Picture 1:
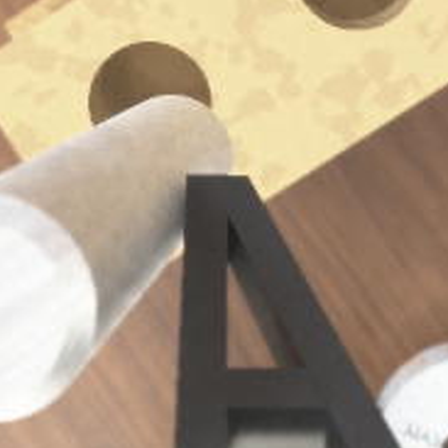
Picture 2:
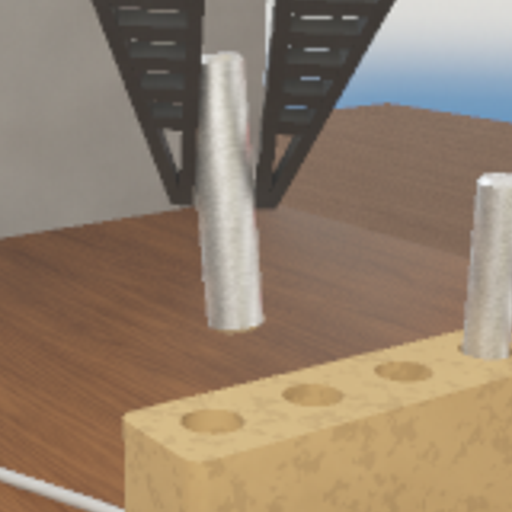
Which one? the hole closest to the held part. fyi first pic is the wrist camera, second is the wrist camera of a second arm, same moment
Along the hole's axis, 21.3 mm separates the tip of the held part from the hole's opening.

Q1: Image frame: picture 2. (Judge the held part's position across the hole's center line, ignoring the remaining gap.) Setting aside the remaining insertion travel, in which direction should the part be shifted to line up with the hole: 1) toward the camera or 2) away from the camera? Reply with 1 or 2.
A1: 2
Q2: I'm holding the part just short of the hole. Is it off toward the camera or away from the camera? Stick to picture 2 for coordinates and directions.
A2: It's off toward the camera.
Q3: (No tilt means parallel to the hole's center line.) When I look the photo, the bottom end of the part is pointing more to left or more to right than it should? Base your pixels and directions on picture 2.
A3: right
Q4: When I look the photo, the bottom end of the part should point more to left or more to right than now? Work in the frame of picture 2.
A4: left
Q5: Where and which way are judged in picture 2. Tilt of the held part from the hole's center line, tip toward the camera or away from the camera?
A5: toward
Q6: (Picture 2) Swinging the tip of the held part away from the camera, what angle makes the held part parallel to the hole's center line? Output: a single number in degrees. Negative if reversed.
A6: 3.7
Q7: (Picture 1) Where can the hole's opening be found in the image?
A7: (149, 103)
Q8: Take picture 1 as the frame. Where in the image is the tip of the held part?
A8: (174, 155)
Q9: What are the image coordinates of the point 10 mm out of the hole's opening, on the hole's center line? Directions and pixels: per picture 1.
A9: (139, 119)
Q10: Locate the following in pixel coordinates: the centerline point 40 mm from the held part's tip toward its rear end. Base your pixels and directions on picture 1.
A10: (55, 251)
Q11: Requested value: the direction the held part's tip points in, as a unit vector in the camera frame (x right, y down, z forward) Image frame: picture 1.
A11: [0.14, 0.05, 0.99]
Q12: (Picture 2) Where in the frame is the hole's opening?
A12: (212, 421)
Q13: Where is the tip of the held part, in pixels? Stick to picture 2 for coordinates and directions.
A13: (236, 327)
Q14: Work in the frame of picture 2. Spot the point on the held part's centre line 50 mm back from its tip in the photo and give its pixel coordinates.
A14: (215, 76)
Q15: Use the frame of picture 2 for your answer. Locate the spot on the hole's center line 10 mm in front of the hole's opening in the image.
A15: (212, 377)
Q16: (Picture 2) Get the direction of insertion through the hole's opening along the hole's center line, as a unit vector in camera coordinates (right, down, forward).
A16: [0.01, 0.93, 0.36]
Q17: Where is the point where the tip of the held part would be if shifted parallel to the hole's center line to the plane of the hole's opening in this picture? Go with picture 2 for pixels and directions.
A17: (234, 423)
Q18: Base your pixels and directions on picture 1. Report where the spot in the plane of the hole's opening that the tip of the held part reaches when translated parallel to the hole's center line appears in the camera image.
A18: (191, 113)
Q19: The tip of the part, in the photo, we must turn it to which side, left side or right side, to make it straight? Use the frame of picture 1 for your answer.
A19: left
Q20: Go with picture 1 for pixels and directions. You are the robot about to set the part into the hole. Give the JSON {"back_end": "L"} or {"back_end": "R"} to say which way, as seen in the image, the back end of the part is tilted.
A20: {"back_end": "L"}
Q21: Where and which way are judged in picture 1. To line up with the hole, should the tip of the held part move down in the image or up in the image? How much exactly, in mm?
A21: up, 1.1 mm
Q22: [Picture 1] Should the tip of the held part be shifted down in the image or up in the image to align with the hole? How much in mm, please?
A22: up, 1.1 mm
